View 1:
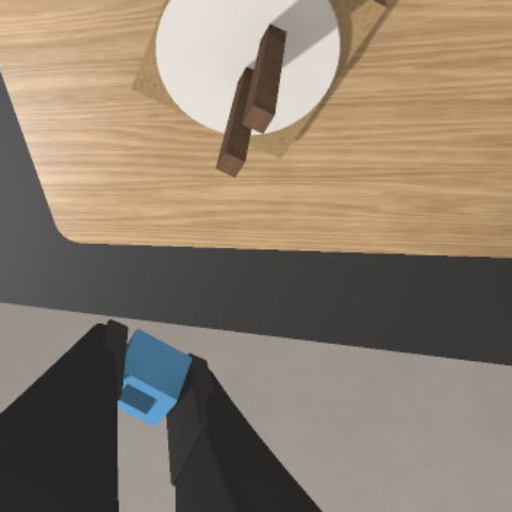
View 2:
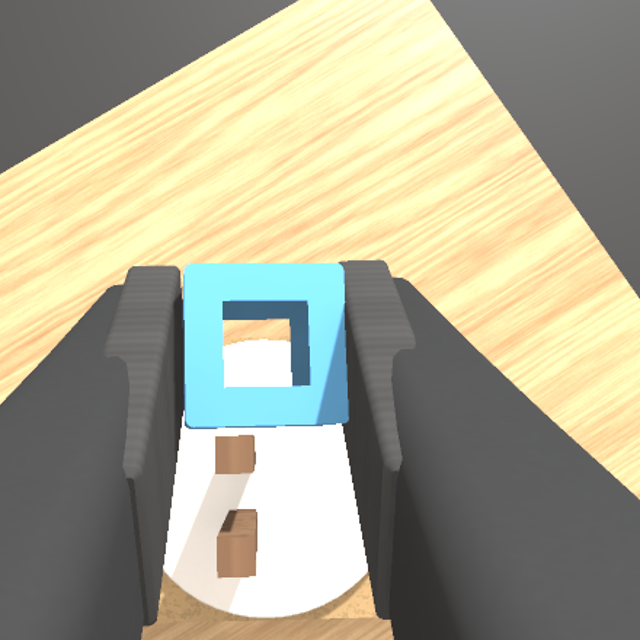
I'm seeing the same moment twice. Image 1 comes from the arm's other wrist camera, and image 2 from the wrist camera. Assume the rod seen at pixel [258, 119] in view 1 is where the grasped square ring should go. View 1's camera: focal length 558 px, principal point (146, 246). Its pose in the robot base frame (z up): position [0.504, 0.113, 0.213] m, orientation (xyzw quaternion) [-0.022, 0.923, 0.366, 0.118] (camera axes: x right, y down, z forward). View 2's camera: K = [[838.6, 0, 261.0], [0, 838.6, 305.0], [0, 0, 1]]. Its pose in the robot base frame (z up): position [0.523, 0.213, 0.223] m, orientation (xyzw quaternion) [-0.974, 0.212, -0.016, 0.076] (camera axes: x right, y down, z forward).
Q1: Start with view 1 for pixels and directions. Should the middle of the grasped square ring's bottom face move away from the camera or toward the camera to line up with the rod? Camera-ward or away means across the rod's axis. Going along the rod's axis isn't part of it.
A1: toward
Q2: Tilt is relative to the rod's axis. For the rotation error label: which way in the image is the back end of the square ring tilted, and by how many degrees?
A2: Left, 5.8°
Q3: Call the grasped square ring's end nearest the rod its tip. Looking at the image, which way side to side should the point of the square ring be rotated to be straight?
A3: Left
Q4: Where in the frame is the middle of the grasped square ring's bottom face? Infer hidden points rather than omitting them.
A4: (154, 357)
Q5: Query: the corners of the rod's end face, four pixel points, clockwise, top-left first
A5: (253, 105), (274, 115), (263, 134), (241, 124)
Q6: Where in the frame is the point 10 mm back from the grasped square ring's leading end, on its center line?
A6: (139, 392)
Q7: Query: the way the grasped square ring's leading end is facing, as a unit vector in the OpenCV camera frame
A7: [0.33, -0.63, 0.71]
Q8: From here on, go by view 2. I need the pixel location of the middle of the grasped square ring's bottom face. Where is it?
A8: (253, 356)
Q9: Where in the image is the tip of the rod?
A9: (236, 557)
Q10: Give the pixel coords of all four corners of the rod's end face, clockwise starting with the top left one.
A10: (216, 537), (255, 536), (256, 576), (217, 577)
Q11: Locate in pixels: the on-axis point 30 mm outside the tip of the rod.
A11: (229, 587)
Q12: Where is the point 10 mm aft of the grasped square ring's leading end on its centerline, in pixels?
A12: (264, 345)
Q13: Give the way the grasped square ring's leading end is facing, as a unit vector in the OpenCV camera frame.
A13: [-0.10, 0.16, 0.98]
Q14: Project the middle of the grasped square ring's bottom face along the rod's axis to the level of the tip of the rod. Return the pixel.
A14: (257, 392)
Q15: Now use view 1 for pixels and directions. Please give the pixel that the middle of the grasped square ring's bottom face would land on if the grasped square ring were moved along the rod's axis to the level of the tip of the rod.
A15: (202, 184)
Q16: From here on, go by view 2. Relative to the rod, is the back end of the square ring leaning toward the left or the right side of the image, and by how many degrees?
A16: Toward the right side, 5.9 degrees
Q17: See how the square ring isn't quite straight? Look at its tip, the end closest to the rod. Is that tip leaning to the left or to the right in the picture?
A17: Left
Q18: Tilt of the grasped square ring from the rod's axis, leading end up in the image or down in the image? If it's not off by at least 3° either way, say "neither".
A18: neither
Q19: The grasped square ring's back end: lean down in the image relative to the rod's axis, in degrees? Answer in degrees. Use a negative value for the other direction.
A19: -0.3
